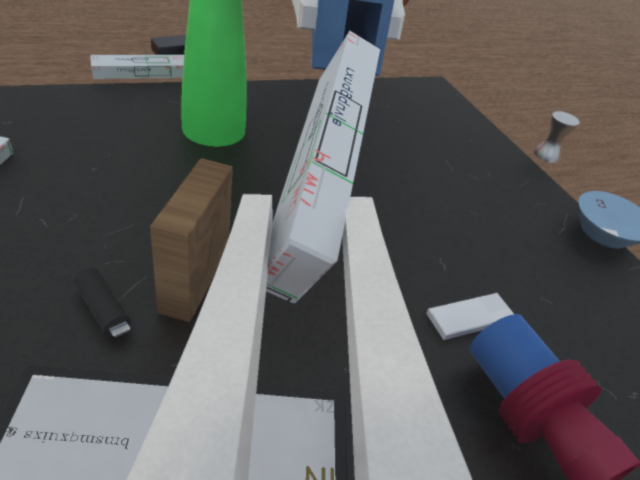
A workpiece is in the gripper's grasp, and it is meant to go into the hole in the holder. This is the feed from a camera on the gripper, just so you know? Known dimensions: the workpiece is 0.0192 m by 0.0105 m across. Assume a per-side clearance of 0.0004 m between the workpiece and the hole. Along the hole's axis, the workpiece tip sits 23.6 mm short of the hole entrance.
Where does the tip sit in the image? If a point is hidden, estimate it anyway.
x=349, y=63
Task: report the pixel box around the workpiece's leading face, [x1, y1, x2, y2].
[322, 32, 376, 92]
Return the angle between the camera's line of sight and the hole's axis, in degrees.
18°
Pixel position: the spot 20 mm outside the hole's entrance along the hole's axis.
x=365, y=53
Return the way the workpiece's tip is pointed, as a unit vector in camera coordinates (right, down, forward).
[0.18, -0.74, 0.64]
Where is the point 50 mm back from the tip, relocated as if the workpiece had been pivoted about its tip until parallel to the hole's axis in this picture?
x=359, y=144
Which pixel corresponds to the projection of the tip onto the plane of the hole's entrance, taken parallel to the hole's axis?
x=345, y=38
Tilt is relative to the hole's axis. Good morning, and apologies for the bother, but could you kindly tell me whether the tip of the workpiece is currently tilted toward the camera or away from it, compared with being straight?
Toward
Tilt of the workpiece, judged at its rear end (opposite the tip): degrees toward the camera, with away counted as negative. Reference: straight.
-7°
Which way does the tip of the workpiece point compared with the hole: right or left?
Right
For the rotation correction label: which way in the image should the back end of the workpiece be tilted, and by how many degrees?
Right, 12°
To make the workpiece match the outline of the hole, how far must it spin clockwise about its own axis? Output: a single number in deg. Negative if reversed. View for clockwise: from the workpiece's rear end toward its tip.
-22
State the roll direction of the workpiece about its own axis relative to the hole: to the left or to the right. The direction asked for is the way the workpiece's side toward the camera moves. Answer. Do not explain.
right
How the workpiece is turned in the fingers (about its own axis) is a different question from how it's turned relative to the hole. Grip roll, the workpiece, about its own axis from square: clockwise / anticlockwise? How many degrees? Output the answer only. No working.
clockwise, 26°
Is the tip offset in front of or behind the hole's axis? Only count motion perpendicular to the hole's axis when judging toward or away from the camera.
behind
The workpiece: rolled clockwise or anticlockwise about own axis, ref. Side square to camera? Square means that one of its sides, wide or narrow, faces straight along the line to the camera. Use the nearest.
clockwise
